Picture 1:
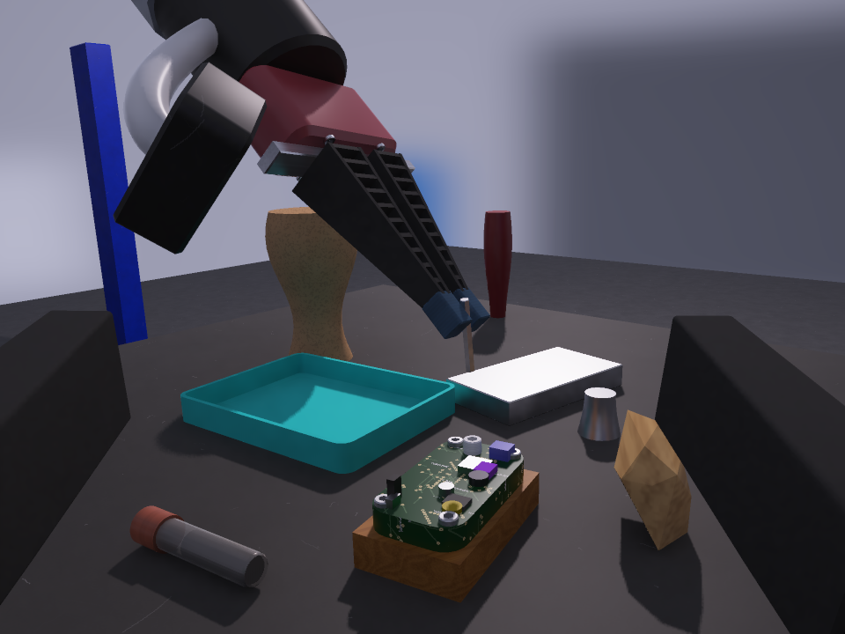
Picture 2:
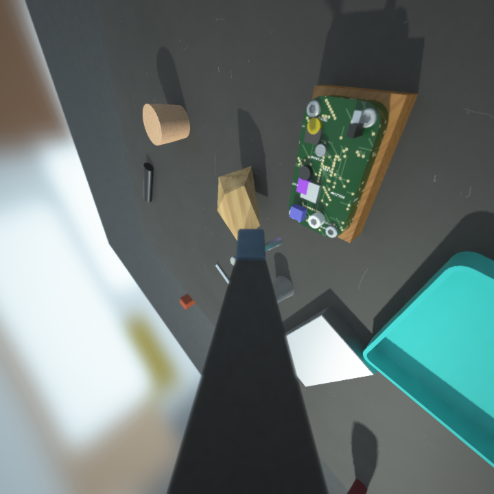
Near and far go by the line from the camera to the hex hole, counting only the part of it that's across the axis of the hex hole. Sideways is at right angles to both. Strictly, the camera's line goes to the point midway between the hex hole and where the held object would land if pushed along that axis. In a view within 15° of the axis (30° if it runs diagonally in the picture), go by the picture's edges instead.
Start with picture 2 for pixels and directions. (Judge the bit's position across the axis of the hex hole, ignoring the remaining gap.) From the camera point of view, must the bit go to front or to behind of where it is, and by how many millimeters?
To behind, 0.9 mm
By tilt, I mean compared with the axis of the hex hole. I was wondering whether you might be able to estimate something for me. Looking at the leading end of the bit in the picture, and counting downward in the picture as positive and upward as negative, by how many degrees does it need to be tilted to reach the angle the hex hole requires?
-5°
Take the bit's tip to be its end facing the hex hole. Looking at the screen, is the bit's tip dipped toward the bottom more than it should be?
Yes
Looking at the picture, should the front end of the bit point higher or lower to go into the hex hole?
higher
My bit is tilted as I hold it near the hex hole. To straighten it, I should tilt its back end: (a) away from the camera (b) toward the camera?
a
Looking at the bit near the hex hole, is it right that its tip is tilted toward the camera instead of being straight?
No
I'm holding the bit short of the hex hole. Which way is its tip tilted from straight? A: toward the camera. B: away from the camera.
B
